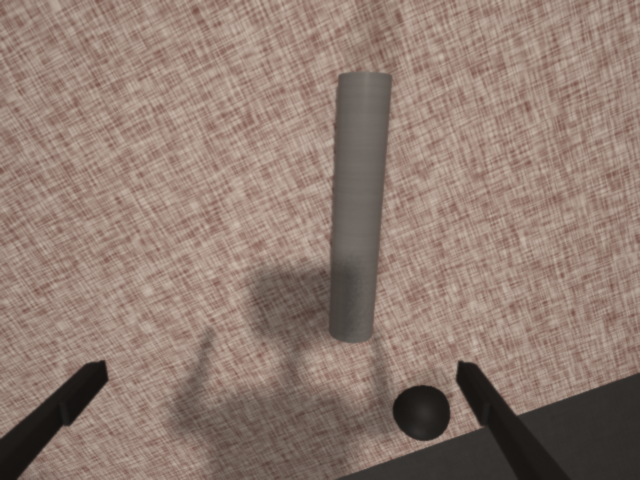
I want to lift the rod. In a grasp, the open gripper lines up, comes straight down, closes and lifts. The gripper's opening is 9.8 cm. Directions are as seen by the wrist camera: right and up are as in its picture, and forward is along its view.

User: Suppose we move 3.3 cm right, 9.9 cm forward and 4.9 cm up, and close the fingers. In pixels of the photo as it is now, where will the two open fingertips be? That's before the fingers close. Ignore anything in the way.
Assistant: (271, 217) and (449, 218)

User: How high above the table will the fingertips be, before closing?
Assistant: 2.3 cm

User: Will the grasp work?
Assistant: No

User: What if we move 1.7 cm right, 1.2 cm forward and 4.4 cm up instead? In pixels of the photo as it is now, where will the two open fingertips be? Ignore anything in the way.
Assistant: (185, 214) and (496, 215)

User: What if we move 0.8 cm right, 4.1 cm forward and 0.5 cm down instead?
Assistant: (188, 345) and (437, 346)

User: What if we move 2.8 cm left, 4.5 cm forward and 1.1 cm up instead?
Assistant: (102, 302) and (344, 302)
